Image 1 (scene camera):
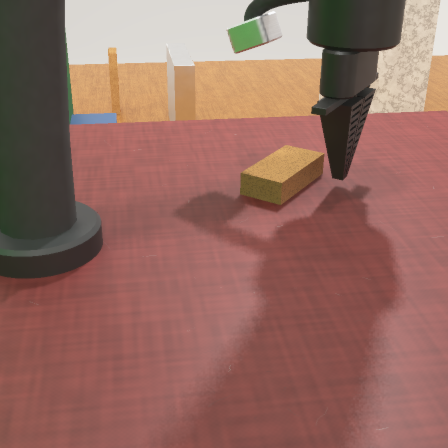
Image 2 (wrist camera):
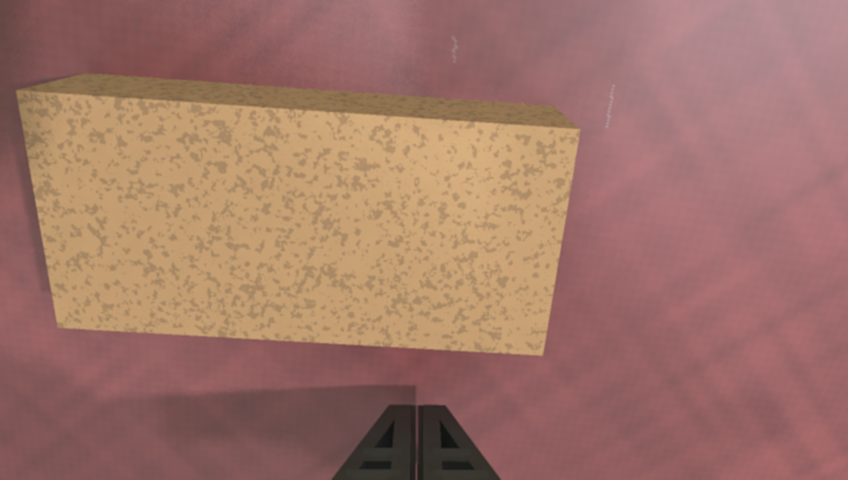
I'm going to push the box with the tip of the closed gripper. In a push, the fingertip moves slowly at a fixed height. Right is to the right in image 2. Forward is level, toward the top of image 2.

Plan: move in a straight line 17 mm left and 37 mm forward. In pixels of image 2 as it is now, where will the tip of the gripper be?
[322, 259]

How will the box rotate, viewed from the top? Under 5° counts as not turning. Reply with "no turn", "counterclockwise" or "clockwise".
no turn

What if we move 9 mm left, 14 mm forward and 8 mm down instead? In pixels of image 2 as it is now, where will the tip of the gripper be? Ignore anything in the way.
[373, 346]

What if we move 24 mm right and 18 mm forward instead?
[540, 348]
